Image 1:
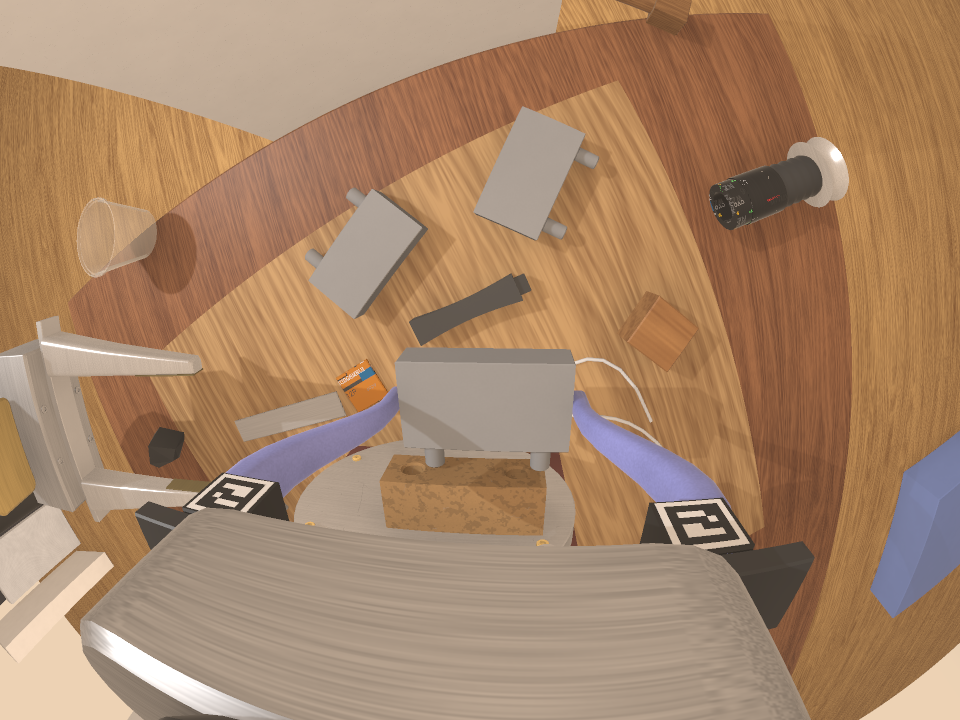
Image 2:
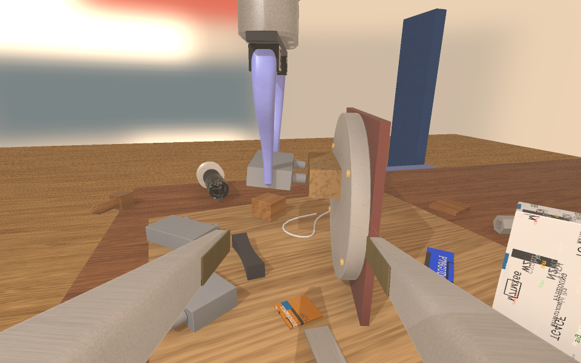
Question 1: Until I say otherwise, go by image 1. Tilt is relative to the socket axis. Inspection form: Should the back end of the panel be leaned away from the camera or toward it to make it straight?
The back end should be leaned 5° away from the camera.
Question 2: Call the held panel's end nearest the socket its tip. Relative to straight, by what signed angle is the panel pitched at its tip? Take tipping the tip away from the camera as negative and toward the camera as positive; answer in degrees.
-5°
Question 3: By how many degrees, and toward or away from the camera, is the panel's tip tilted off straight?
5 degrees, away from the camera.
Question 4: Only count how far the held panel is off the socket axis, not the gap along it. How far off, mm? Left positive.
-9.6 mm
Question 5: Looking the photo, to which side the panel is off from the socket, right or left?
Right
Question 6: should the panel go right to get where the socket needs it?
no
